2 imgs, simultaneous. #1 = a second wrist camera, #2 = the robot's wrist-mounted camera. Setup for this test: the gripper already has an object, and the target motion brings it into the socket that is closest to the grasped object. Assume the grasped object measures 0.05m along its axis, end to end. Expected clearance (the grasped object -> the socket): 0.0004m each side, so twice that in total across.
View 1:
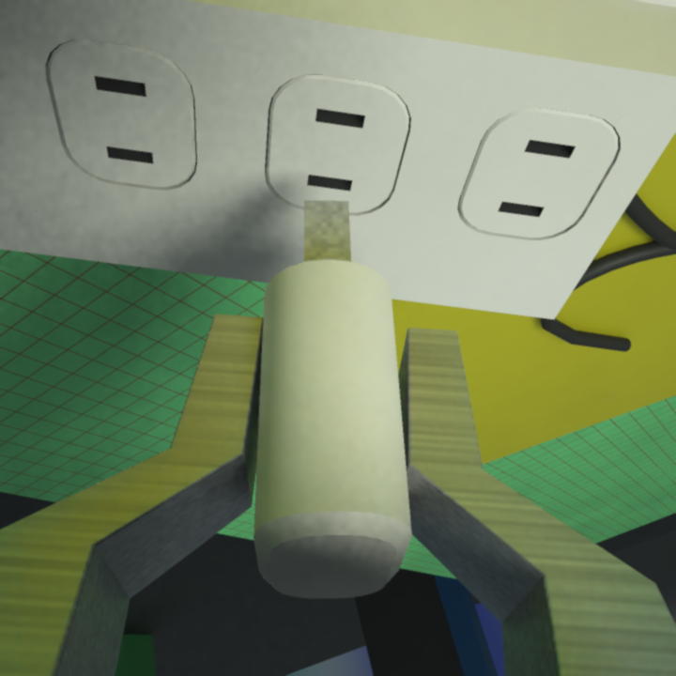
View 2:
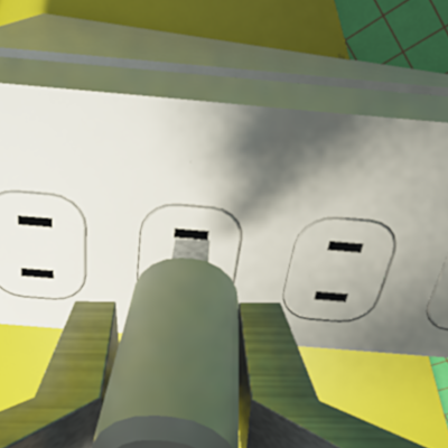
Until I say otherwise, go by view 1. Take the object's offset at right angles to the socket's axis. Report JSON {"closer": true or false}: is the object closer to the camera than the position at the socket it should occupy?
{"closer": false}

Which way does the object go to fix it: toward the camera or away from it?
Toward the camera, 5 mm.

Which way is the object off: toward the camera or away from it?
Away from the camera, 5 mm.

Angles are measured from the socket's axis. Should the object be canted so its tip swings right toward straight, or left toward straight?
Right

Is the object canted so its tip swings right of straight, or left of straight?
Left

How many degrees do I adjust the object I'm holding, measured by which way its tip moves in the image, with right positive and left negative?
5°

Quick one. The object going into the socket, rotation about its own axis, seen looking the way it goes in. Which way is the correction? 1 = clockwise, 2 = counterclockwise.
1

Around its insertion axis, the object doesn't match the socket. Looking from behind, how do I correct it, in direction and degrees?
Clockwise by 5°
